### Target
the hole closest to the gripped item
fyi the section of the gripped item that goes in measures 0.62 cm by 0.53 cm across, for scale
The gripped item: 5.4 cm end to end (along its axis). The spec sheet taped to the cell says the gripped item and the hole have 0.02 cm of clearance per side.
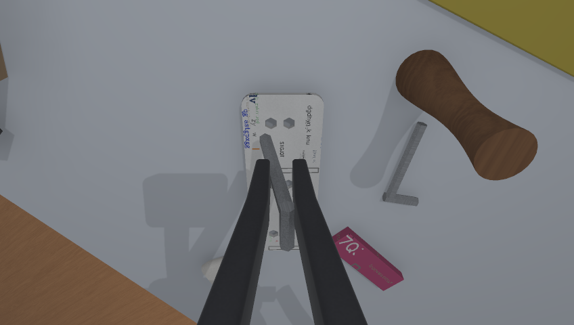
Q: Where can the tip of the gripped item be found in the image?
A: (264, 138)
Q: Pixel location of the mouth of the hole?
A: (270, 123)
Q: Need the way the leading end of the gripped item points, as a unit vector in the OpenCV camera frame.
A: [-0.21, -0.58, 0.79]
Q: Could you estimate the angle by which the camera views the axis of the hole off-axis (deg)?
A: 26
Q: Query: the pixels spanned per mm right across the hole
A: 1.9
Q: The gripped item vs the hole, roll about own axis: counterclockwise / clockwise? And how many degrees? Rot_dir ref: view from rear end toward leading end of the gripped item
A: 0 deg
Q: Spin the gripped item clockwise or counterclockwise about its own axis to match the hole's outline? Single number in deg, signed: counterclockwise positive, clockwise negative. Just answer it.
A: 0
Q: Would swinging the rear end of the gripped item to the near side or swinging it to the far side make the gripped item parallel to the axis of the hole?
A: near side
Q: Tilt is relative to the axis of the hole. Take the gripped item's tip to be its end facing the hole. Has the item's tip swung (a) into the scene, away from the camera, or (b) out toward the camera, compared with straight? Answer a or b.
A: b
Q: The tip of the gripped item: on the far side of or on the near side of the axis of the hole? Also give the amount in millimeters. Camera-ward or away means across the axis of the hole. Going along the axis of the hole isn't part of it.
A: 0 mm
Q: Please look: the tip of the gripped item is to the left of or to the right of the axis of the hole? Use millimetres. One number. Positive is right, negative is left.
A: -2
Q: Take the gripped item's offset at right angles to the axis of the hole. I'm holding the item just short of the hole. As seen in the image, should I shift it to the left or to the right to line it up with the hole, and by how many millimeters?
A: To the right, 2 mm
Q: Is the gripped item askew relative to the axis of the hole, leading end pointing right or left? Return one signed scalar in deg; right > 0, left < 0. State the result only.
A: -11
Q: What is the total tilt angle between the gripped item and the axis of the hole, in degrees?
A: 12
